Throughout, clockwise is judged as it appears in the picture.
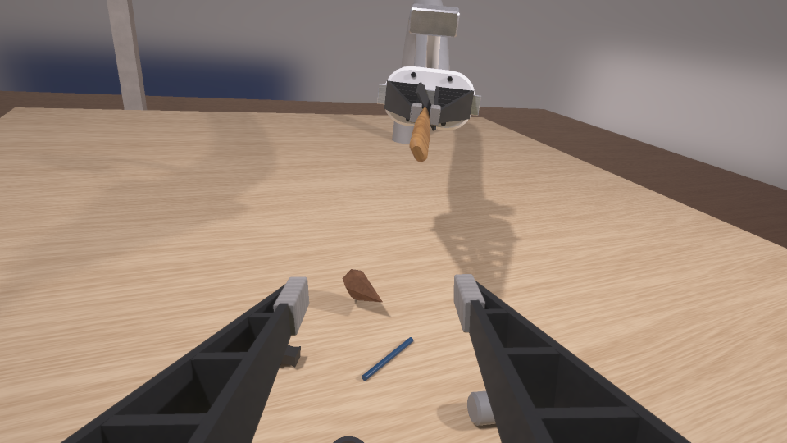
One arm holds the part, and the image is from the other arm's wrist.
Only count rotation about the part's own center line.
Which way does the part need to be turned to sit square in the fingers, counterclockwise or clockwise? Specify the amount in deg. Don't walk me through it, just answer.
Clockwise, 32°
